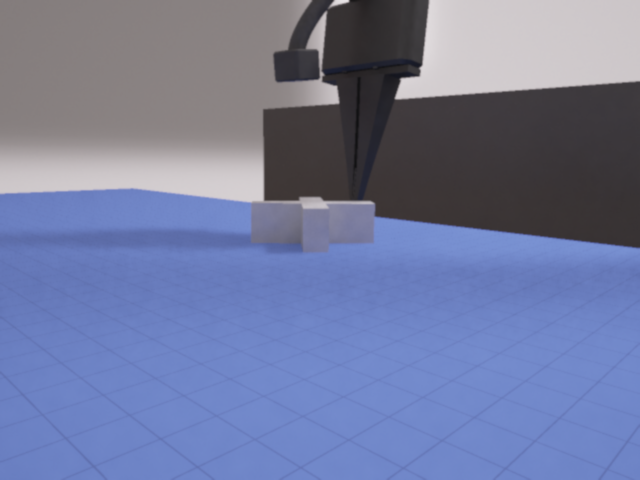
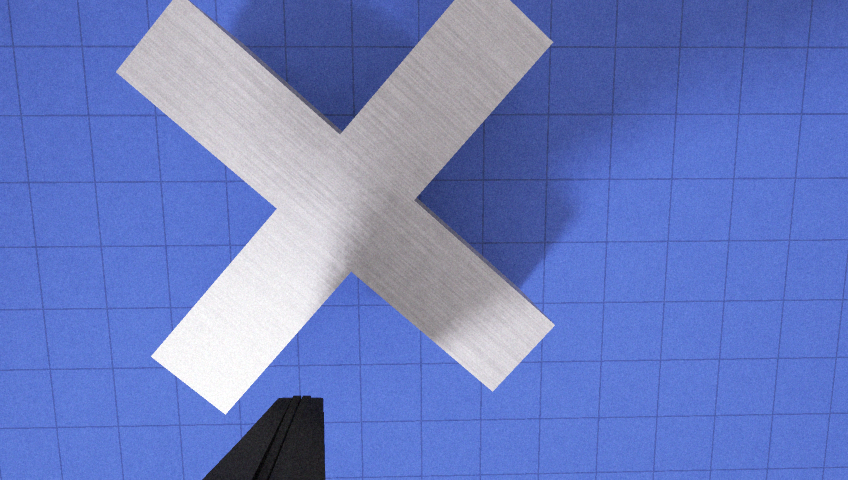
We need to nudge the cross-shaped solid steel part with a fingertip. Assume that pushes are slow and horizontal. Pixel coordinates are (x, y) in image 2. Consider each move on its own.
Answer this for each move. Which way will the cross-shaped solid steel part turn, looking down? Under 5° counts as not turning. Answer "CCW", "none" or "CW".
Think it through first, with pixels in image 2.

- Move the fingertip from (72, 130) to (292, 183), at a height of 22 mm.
Center of mass: (355, 200)
Looking along the push, its line passes 1 mm left of the center of mass.
The fingertip meets that side 62° from head-on, so it slides along it, and the force ends up left of the center of mass.
That turns it clockwise.
Answer: CW

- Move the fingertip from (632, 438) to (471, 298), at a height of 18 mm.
Center of mass: (355, 200)
Looking along the push, its line passes 1 mm right of the center of mass.
That leaves almost no lever to turn it.
Answer: none

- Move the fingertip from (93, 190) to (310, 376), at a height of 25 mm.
Center of mass: (355, 200)
Looking along the push, its line passes 35 mm right of the center of mass.
Pushing on the right turns it counterclockwise.
Answer: CCW

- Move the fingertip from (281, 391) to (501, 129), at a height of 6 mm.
Center of mass: (355, 200)
Looking along the push, its line passes 16 mm right of the center of mass.
Pushing on the right turns it counterclockwise.
Answer: CCW

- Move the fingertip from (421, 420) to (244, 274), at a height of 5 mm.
Center of mass: (355, 200)
Looking along the push, its line passes 35 mm left of the center of mass.
Pushing on the left turns it clockwise.
Answer: CW

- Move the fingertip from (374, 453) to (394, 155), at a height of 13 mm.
Center of mass: (355, 200)
Looking along the push, its line passes 8 mm right of the center of mass.
Pushing on the right turns it counterclockwise.
Answer: CCW
